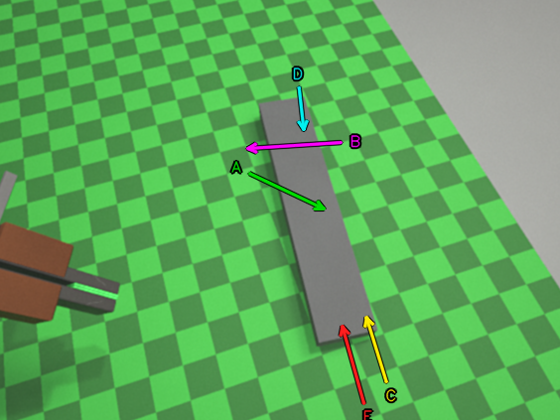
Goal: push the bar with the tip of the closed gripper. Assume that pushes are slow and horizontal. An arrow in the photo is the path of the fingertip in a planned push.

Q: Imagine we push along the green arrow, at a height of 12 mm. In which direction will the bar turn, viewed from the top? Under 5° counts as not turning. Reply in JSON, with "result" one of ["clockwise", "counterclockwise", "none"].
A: {"result": "clockwise"}
